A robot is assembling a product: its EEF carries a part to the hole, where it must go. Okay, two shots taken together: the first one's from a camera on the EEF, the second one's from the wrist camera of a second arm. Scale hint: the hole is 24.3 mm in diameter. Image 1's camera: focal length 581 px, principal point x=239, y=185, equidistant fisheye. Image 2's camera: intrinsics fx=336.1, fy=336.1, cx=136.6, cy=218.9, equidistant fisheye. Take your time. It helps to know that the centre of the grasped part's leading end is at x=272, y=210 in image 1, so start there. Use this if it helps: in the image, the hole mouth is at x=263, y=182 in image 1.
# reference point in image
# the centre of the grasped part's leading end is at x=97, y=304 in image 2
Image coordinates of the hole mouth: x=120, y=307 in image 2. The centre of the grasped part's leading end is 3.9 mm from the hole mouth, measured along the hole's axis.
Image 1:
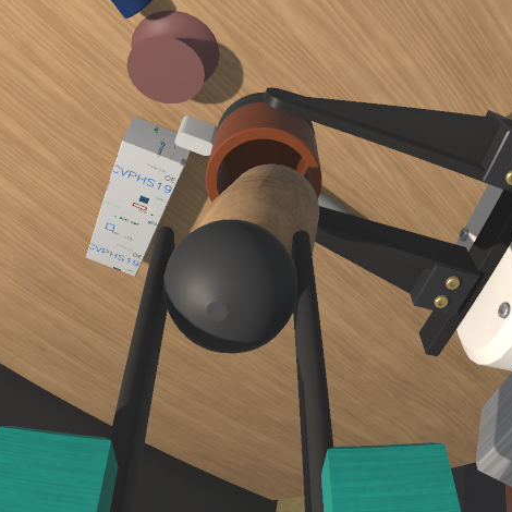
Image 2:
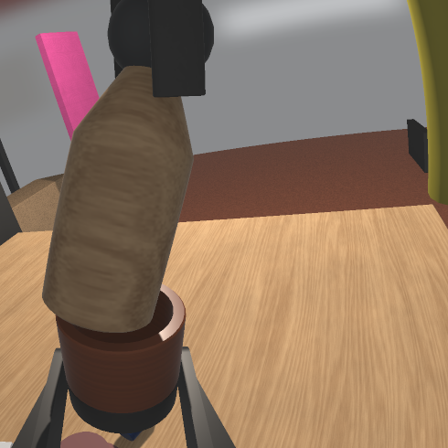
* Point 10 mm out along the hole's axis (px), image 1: x=262, y=201
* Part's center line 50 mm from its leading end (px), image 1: x=238, y=271
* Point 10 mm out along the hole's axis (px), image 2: x=119, y=270
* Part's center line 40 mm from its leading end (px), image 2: x=140, y=115
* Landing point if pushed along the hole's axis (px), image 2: x=98, y=318
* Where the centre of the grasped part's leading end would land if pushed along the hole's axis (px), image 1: x=272, y=203
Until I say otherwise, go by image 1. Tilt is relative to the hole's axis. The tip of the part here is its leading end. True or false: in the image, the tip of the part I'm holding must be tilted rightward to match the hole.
False
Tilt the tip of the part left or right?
Left
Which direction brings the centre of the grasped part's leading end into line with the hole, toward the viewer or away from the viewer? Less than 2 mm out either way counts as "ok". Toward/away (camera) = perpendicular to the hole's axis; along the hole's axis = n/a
Toward
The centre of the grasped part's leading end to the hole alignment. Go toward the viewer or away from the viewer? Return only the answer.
Toward
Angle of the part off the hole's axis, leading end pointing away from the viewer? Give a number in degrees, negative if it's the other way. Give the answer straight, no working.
16
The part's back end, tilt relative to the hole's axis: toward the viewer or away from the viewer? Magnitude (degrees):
Toward, 16°
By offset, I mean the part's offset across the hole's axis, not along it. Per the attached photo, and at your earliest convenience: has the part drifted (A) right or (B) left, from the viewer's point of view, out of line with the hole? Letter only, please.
A
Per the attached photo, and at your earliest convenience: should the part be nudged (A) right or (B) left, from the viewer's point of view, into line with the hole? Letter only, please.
B
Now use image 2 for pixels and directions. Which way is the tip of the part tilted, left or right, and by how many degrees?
Left, 14 degrees
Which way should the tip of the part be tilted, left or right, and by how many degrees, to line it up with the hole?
Right, 14 degrees
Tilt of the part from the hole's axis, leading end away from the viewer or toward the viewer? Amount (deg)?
Toward, 11°
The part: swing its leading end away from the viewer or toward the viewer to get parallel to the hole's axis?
Away
